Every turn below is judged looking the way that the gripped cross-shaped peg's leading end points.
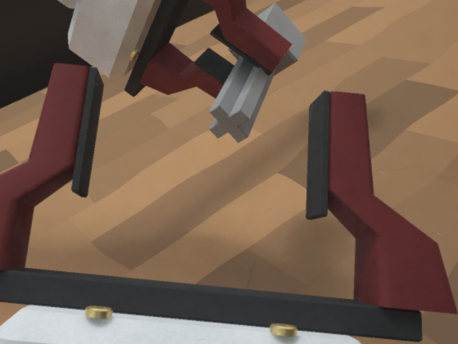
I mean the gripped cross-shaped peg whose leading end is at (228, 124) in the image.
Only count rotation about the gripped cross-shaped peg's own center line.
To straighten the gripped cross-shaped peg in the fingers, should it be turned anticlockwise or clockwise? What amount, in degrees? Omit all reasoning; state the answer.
21° clockwise
